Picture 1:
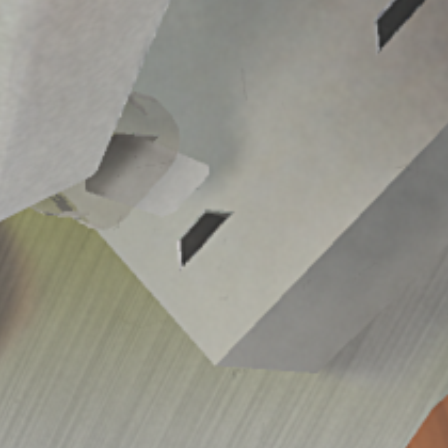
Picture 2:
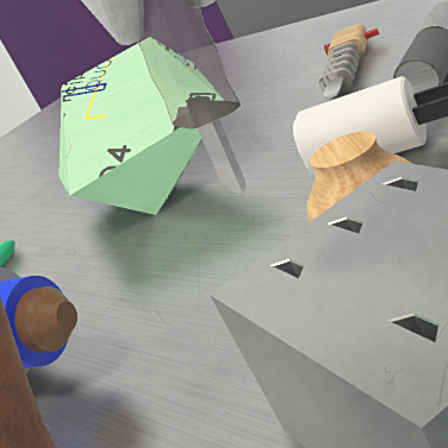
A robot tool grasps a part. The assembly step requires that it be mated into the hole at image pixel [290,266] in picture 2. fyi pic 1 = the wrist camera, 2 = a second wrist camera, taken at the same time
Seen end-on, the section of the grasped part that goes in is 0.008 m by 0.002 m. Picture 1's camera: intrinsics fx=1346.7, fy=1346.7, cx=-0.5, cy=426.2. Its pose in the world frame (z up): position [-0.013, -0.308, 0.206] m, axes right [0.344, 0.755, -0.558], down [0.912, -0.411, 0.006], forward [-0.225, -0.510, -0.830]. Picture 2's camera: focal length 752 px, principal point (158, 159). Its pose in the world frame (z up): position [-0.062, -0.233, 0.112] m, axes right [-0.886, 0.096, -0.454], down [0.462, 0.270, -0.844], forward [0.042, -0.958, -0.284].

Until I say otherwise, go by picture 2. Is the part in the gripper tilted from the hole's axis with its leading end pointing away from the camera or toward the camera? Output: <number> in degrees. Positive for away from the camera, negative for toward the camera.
-1

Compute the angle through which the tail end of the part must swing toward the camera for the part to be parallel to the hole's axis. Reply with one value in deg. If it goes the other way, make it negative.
1

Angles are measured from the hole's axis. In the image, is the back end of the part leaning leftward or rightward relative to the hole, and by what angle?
Rightward, 3°

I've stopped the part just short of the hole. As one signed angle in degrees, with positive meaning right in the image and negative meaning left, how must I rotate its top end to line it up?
-3°

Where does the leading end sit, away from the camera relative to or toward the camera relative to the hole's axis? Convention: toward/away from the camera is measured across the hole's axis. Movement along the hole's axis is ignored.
Toward

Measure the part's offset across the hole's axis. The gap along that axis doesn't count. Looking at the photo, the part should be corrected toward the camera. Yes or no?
No

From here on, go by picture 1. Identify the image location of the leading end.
(188, 188)

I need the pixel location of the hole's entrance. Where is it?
(198, 233)

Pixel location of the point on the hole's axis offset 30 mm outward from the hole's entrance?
(87, 204)

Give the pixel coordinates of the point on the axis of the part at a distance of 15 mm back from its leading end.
(122, 163)

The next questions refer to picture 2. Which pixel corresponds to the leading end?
(238, 190)

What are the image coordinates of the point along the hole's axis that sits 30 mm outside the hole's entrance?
(226, 141)

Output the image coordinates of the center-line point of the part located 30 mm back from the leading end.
(172, 38)

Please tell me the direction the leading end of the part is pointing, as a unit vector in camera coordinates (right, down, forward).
[0.40, 0.88, 0.27]

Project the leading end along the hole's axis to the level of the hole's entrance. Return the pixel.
(291, 294)

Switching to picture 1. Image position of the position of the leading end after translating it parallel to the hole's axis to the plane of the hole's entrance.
(268, 214)

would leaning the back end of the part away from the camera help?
no

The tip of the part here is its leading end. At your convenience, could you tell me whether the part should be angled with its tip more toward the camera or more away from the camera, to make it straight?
Away

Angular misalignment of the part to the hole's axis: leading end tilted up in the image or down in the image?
Down
